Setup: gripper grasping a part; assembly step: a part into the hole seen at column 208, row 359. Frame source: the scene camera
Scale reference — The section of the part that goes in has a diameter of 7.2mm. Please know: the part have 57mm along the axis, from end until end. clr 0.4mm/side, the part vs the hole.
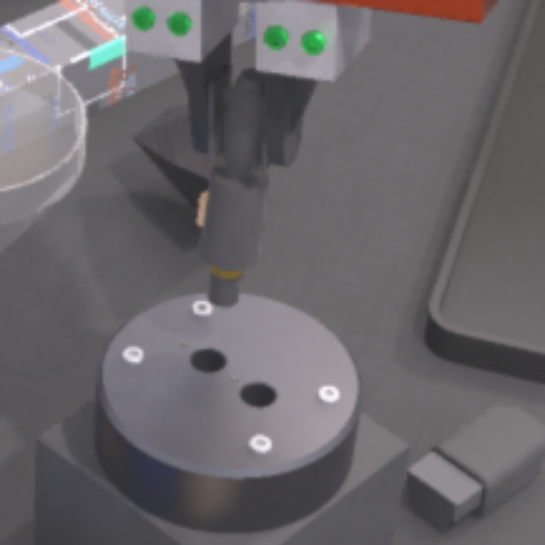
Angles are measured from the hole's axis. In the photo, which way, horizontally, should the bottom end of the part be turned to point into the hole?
Right
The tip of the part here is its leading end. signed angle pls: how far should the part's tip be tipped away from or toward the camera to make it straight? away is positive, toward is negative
+8°
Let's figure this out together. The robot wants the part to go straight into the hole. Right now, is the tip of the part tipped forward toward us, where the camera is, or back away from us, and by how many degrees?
Forward toward us, 8 degrees.
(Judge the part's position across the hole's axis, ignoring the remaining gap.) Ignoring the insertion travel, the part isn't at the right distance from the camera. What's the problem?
It's too far from the camera.
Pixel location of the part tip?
[222, 298]
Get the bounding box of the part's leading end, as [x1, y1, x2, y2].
[206, 289, 238, 308]
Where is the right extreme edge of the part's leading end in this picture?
[238, 300]
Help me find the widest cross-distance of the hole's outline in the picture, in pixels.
35 px
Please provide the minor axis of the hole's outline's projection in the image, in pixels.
24 px
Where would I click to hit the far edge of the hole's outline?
[209, 347]
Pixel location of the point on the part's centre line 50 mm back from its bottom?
[250, 104]
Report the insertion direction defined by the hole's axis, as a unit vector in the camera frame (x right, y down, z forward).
[-0.03, 0.68, 0.73]
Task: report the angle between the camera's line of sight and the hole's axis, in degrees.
47°
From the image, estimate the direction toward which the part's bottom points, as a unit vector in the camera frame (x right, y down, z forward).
[-0.08, 0.77, 0.63]
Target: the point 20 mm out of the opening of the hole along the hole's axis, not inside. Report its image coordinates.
[214, 293]
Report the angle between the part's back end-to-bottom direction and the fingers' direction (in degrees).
8°
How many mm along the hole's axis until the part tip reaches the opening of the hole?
13 mm
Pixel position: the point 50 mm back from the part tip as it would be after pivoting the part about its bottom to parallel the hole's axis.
[239, 121]
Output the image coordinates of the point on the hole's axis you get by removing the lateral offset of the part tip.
[212, 316]
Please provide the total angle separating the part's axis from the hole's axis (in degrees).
8°
